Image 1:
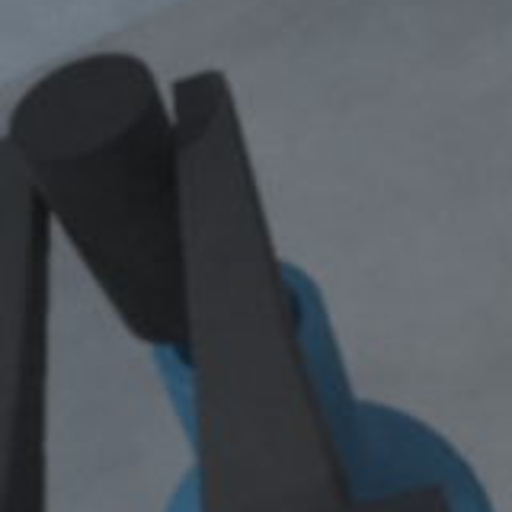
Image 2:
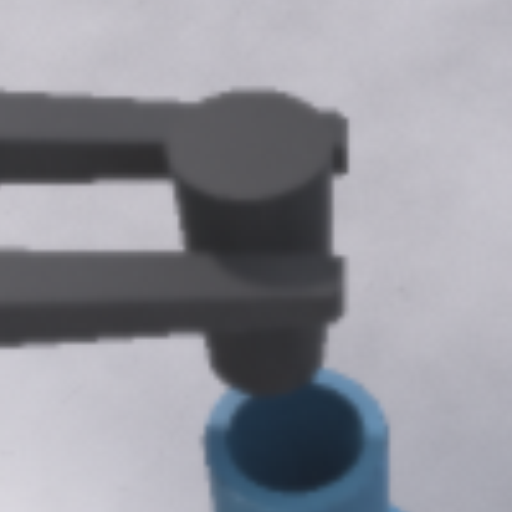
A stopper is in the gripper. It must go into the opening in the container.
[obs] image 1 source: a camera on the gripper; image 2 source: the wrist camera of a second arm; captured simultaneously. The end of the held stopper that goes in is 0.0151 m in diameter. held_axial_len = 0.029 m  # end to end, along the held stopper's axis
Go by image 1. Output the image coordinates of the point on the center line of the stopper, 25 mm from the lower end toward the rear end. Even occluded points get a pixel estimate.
(95, 133)
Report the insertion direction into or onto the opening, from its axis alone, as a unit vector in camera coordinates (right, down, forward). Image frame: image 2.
[0.02, 0.51, 0.86]
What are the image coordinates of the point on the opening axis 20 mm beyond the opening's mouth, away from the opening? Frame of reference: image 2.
(286, 318)
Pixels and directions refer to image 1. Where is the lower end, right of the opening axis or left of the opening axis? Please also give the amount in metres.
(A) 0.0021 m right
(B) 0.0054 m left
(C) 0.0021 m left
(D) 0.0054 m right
B
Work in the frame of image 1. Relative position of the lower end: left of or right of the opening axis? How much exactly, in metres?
Left, 0.0054 m
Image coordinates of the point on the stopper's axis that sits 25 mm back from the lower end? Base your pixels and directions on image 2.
(252, 175)
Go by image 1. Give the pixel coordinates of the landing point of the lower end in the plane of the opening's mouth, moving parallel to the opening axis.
(197, 350)
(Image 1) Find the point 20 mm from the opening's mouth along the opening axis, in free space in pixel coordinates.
(189, 196)
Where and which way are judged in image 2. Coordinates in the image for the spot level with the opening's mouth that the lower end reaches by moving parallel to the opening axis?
(271, 401)
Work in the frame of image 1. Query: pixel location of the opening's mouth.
(235, 321)
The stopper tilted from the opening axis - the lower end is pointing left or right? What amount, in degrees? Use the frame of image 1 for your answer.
Right, 3 degrees
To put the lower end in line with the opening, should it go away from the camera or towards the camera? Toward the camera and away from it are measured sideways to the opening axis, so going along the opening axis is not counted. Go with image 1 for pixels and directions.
Away
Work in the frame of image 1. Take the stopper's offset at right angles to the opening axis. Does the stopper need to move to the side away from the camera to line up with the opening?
Yes
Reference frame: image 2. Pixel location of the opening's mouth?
(295, 435)
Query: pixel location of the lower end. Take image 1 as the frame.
(176, 297)
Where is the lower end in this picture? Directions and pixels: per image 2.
(267, 352)
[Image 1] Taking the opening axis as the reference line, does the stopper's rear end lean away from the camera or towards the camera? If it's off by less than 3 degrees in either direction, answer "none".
none
